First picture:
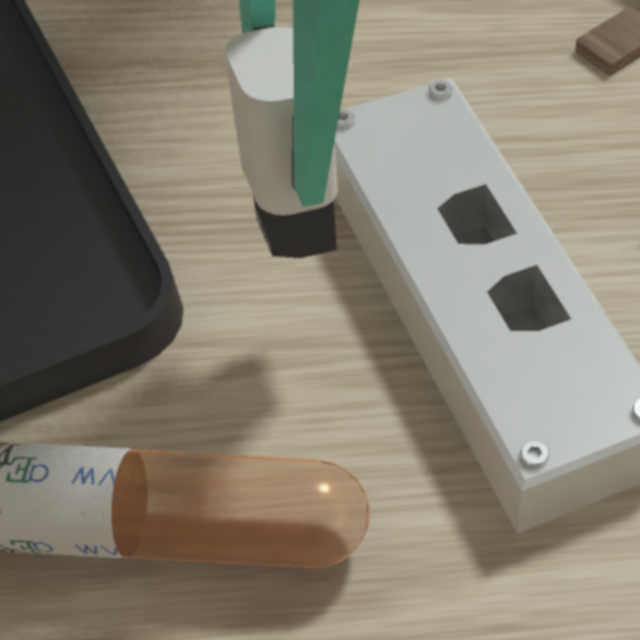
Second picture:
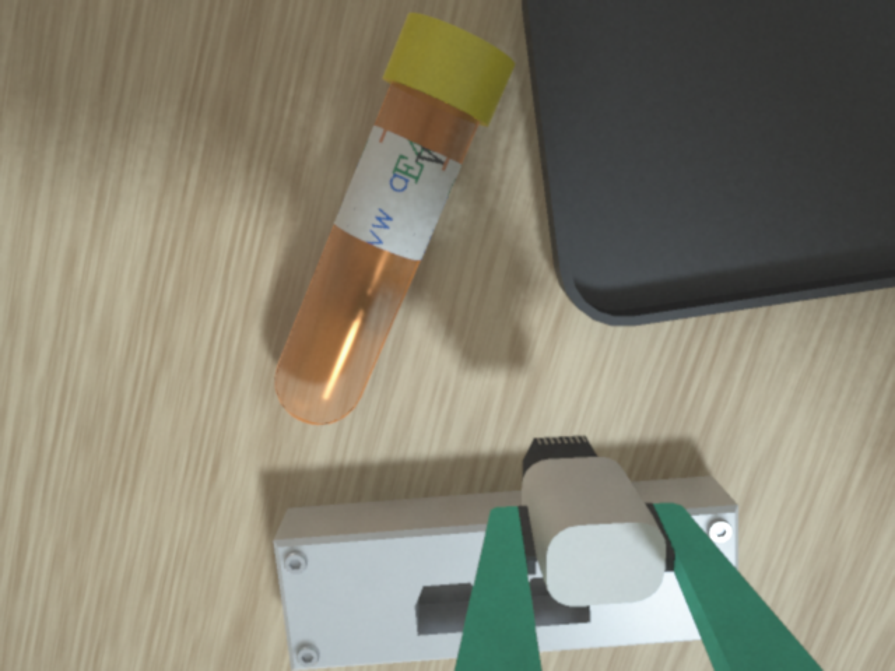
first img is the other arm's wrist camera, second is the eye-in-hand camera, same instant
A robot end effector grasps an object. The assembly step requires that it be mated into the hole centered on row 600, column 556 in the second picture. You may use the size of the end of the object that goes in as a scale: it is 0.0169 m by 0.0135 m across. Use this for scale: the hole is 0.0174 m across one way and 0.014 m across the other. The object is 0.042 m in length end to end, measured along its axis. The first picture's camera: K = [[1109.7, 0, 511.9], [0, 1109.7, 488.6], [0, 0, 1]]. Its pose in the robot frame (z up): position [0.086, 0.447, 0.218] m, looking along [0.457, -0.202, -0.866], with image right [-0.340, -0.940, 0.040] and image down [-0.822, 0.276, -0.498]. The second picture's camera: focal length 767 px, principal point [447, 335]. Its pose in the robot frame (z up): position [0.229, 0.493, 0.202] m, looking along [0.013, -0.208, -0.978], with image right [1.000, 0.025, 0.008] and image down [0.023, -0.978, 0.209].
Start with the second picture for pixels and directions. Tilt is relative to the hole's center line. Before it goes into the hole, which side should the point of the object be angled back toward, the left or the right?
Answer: It should be angled back toward the right.

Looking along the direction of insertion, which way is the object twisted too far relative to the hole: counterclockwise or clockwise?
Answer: clockwise

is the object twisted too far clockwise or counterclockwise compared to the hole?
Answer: clockwise

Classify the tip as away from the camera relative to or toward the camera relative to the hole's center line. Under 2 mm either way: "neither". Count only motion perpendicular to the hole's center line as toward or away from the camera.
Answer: Toward

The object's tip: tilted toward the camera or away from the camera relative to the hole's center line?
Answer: Toward

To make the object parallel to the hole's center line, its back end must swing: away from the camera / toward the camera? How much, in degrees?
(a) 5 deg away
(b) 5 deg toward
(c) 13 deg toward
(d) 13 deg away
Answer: b
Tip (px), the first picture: [294, 231]
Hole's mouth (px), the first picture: [474, 217]
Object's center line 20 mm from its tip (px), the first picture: [286, 157]
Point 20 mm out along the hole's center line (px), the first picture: [475, 152]
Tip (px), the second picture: [559, 463]
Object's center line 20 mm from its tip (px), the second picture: [578, 505]
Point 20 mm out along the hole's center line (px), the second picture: [568, 648]
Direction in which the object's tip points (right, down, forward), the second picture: [-0.06, -0.27, 0.96]
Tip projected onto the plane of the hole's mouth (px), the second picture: [551, 444]
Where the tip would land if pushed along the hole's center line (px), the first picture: [302, 270]
